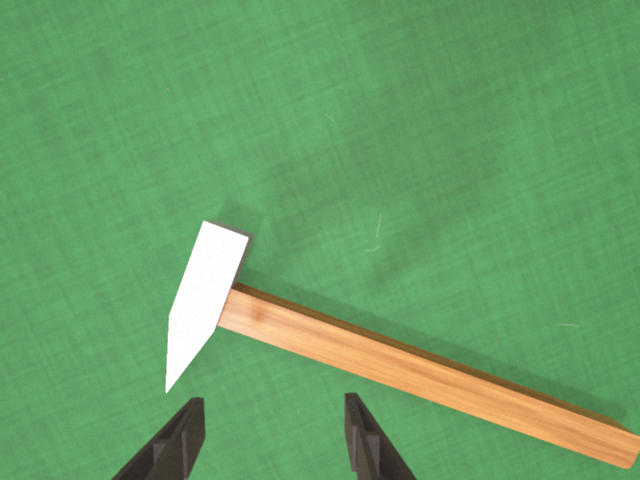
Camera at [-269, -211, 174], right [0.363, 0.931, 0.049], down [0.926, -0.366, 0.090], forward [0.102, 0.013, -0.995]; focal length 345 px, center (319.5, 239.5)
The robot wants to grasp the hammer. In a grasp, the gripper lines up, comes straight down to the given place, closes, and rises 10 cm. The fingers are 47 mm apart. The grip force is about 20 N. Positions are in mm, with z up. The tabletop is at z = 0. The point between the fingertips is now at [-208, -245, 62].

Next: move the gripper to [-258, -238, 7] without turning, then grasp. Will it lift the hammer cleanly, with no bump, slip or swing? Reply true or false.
false
